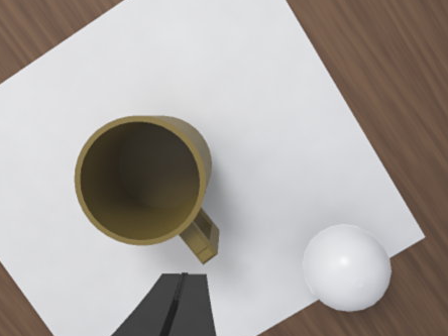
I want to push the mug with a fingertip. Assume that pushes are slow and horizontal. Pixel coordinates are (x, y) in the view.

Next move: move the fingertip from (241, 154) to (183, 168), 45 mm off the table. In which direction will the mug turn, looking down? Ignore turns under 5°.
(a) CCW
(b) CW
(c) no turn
c
